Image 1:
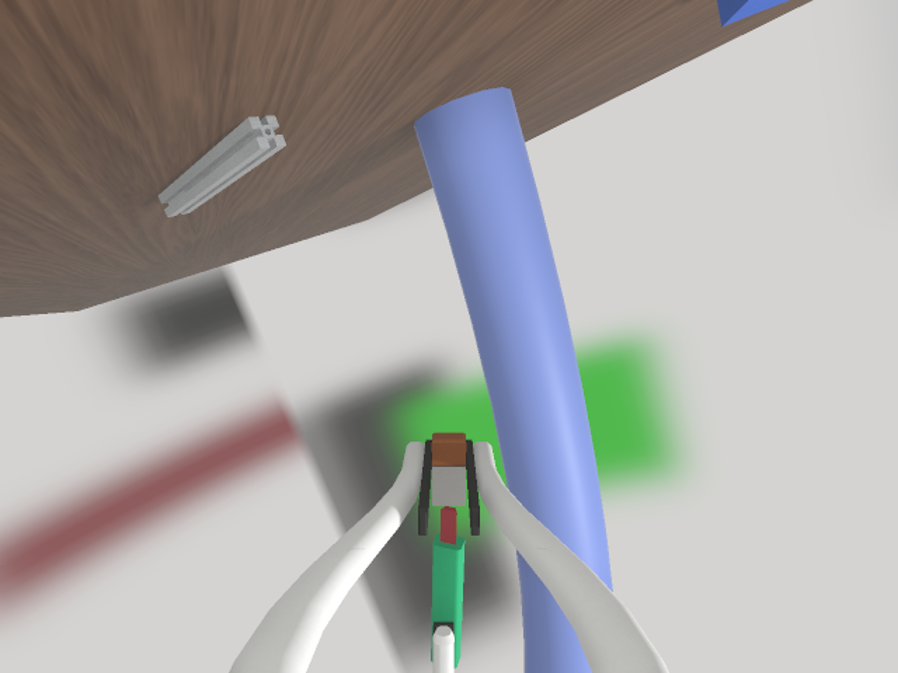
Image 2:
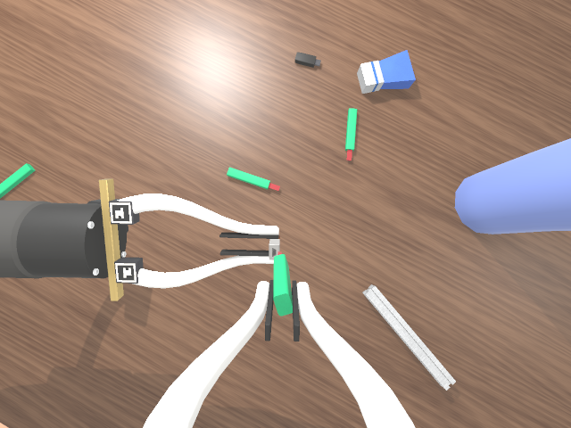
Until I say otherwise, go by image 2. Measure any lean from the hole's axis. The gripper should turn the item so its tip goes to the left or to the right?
So the tip goes to the right.
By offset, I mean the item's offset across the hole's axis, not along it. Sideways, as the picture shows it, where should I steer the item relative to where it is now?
Further left
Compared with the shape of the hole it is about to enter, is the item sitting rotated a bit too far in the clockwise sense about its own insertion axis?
No
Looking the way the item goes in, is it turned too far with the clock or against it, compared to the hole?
Against it
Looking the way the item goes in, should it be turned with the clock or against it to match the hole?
With it
